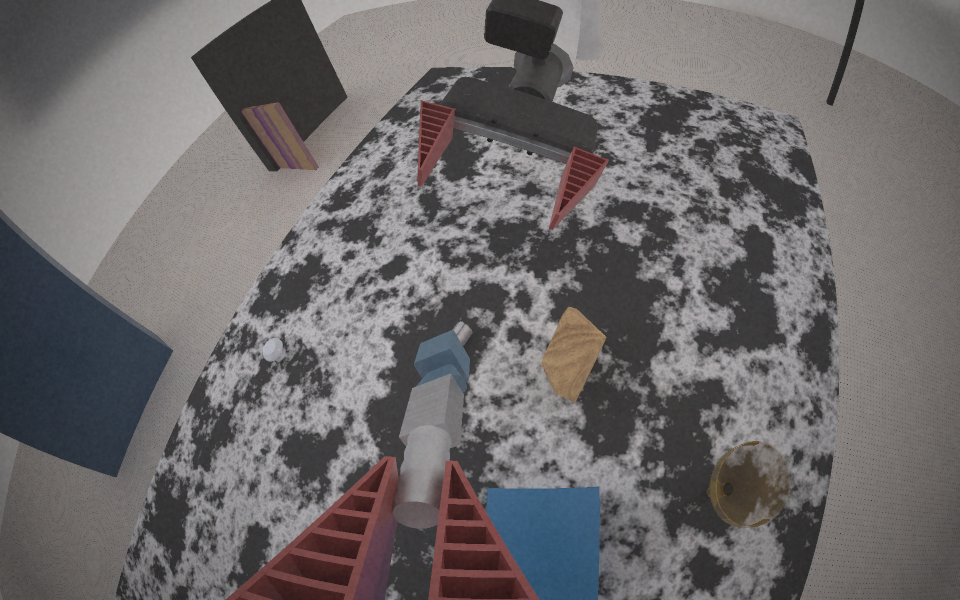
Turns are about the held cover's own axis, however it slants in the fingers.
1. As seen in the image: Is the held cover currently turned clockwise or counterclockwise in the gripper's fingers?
Counterclockwise
